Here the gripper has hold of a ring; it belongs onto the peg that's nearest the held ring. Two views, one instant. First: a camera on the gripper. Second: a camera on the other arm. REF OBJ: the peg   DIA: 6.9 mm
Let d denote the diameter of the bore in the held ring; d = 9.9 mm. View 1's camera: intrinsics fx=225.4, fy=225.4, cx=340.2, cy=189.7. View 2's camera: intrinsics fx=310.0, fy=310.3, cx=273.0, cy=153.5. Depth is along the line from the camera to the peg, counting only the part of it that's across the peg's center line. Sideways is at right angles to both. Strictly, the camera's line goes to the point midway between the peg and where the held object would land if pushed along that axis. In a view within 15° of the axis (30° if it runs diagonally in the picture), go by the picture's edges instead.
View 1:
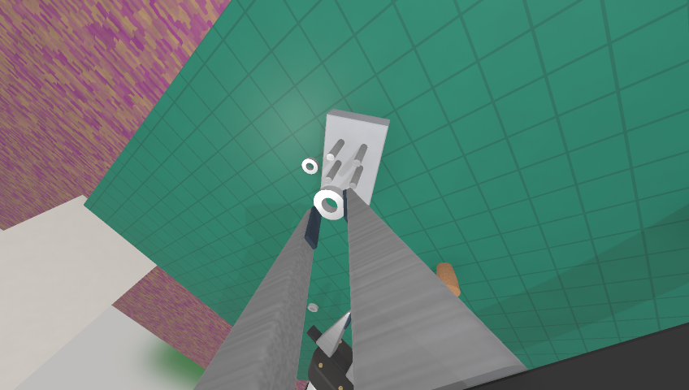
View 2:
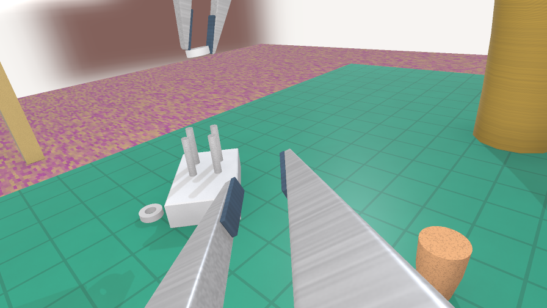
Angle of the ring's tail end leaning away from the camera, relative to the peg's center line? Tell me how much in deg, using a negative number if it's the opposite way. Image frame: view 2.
4
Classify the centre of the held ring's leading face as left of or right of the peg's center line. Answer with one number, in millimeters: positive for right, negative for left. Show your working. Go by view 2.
Leading end at (198, 55), peg at (213, 125)
Gap along the axis ≈ 63.7 mm
Pushed straight on, it lands at (211, 124)
Its miss has a component of 2.0 px left
Scale that way ≈ 1.07 px/mm
Offset = 2.0 / 1.07 = 1.9 mm
=> -1.9
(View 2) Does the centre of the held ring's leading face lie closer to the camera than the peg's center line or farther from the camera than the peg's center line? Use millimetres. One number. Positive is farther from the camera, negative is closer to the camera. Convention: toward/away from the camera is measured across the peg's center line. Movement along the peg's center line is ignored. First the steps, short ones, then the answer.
View 2: leading end at (198, 55), peg at (213, 125)
View 1: leading end at (333, 200), peg at (356, 163)
Let g be the gap along the axis, d the offset away from view 2's camera, and s the offset to the right in view 2
s ≈ -1.9 mm
In view 2 it looks 61.4 mm out along the axis: 0.94 g + 0.35 d = 61.4
In view 1 it looks 25.6 mm out along the axis: 0.46 g - 0.83 d - 0.32 s = 25.6
Solving: g = 63.4 mm, d = 5.0 mm
=> 5.0
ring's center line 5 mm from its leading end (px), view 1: (330, 204)
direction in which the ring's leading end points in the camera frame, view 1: [0.34, -0.45, 0.83]
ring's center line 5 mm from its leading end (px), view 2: (197, 49)
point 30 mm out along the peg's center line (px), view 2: (208, 94)
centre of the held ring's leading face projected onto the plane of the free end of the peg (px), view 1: (354, 157)
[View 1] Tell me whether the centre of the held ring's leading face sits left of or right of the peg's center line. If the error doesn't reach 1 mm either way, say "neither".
left
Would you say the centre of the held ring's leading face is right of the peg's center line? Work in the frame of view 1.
no
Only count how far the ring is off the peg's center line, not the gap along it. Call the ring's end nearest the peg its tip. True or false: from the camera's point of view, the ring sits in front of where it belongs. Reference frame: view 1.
True
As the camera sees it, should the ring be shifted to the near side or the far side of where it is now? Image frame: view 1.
the far side
